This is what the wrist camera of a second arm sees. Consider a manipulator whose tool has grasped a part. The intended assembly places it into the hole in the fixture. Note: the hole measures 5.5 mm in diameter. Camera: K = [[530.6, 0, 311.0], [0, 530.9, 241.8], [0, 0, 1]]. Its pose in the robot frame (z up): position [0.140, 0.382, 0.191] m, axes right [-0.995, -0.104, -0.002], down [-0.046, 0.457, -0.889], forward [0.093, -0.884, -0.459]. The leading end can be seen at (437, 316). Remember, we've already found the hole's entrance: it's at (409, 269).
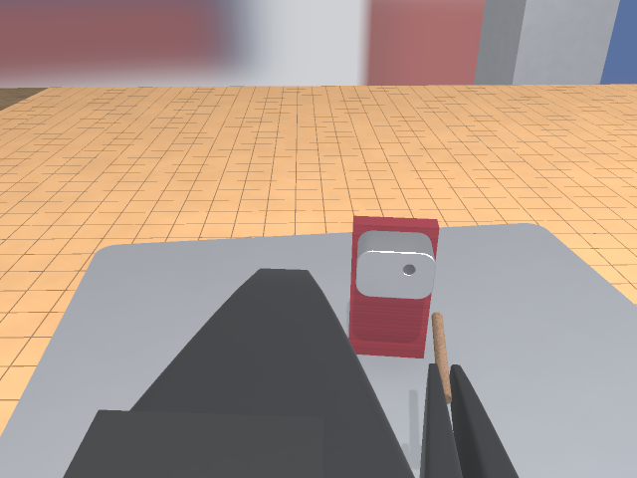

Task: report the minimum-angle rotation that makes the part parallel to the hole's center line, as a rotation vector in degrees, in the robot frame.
[1, 0, 3]
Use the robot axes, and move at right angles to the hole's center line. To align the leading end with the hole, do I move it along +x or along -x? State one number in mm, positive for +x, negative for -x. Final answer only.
8.3
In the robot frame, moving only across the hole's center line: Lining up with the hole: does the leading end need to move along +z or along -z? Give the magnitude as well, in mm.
-z, 1.8 mm
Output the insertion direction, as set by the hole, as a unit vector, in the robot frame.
[0.00, -1.00, 0.00]
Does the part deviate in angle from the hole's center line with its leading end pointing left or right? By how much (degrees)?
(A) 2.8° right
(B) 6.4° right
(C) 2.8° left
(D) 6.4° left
A
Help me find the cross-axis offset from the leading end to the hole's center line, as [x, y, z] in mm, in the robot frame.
[8.3, 0.0, -1.8]
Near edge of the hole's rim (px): (408, 264)
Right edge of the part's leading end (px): (442, 316)
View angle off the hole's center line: 30.3°
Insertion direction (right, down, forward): [0.10, -0.46, 0.88]
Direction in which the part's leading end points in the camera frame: [0.15, -0.46, 0.87]
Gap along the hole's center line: 38.5 mm
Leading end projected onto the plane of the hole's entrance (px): (428, 267)
